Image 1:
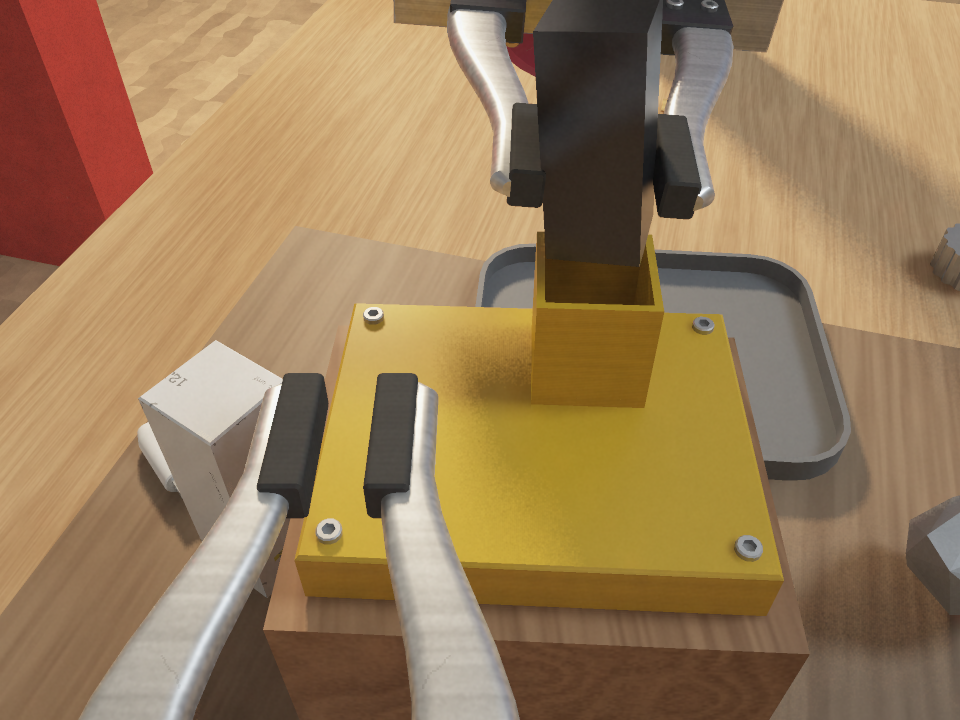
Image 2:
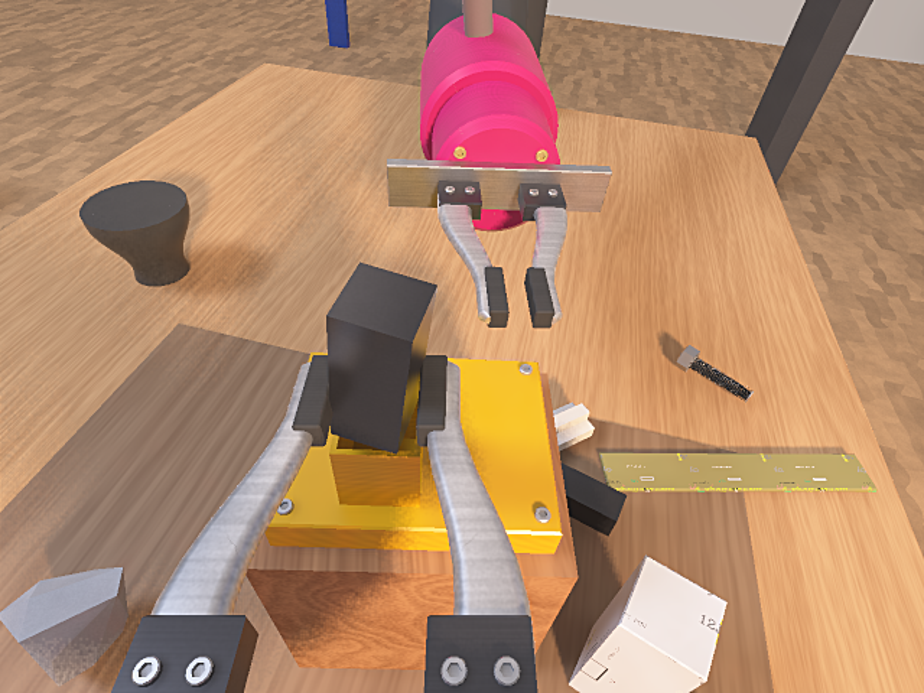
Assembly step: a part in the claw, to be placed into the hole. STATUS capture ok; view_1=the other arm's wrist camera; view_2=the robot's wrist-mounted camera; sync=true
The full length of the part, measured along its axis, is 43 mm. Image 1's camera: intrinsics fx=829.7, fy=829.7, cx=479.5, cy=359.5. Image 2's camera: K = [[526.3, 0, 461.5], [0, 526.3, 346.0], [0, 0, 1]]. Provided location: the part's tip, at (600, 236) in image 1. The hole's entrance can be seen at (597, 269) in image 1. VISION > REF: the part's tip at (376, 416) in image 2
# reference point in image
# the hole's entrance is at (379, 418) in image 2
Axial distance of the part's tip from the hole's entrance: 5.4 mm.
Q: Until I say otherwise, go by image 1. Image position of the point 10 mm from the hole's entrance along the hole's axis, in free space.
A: (602, 227)
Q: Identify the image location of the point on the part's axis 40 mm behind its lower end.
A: (600, 29)
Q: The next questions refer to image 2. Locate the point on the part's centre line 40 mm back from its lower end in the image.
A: (383, 309)
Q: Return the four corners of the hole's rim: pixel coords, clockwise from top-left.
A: (348, 388), (419, 391), (414, 451), (336, 448)
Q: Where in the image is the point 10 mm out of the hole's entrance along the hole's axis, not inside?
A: (378, 395)
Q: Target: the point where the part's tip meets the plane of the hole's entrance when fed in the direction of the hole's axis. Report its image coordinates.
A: (377, 428)
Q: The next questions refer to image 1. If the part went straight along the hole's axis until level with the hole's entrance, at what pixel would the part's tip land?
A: (598, 258)
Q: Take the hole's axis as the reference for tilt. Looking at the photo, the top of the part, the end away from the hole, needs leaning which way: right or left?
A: right
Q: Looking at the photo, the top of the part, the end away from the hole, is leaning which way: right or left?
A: left
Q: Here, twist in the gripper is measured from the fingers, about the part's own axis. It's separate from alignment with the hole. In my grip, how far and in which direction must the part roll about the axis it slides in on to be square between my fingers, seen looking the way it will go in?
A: 14° counterclockwise
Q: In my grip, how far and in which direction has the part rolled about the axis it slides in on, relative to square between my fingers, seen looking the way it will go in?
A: 14° clockwise
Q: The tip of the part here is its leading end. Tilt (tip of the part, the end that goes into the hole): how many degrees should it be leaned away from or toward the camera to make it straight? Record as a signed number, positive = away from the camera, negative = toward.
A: 2°
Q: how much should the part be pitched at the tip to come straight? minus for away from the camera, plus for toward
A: -2°
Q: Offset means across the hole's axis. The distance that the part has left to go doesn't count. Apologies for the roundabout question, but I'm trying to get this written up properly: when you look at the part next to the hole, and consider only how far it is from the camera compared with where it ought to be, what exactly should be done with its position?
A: Move it closer to the camera
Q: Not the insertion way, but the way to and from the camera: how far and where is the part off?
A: 3.4 mm too far from the camera
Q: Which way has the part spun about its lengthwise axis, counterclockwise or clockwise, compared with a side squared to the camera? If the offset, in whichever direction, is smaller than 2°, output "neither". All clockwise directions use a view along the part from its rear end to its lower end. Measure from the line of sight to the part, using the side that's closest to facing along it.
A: Clockwise
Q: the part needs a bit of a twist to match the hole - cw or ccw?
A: ccw
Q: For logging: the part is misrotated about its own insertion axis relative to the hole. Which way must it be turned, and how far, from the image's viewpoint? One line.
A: counterclockwise 14 degrees
